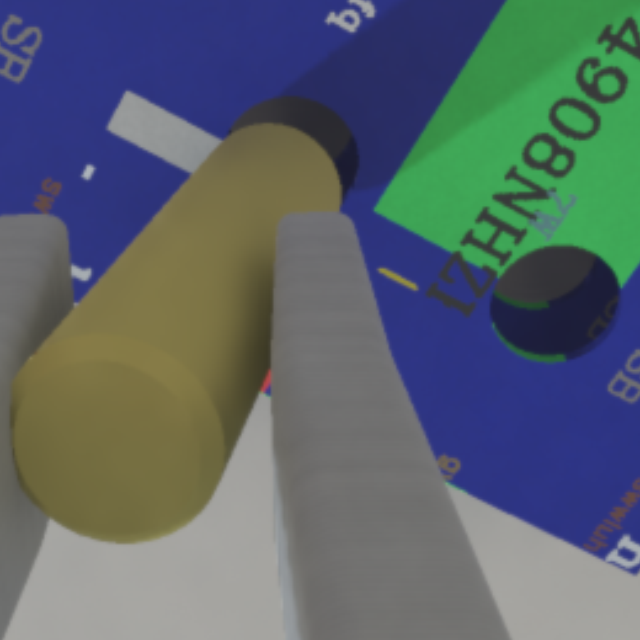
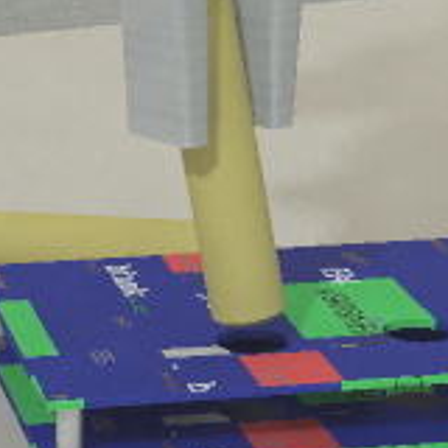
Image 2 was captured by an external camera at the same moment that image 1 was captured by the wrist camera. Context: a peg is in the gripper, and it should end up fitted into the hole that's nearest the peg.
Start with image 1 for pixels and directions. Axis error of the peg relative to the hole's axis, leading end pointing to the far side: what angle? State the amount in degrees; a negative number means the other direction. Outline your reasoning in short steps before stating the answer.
Leading end at [272, 190]
50 mm back along its center line: [166, 356]
If it were straight, that would be at [257, 432]
The difference has a component of 66.0 px to the near side
At about 11.24 px/mm, that's 66.0 / 11.24 = 5.9 mm
Its back end leans asin(5.9 / 50) = 7° that way, so its leading end points to the far side
Answer: 7
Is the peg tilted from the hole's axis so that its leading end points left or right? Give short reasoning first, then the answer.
Leading end at [272, 190]
50 mm back along its center line: [166, 356]
If it were straight, that would be at [257, 432]
The difference has a component of 93.8 px left
At about 13.01 px/mm, that's 93.8 / 13.01 = 7.2 mm
Its back end leans asin(7.2 / 50) = 8° that way, so its leading end points right
Answer: Right
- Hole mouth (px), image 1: [289, 163]
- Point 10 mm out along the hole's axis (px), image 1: [288, 197]
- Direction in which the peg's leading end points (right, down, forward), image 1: [0.15, -0.38, 0.92]
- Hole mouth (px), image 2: [252, 341]
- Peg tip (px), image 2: [249, 316]
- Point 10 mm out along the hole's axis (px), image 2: [253, 294]
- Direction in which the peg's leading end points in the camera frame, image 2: [0.19, 0.93, 0.33]
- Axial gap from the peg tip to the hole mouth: 5.9 mm
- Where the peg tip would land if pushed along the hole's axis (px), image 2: [249, 344]
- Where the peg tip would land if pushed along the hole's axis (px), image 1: [273, 170]
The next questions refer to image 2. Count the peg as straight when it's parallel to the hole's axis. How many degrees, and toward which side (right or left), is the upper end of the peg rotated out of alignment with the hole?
11° to the left
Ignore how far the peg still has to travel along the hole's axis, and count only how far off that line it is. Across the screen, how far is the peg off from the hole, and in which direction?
0.7 mm to the left
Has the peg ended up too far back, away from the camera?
No
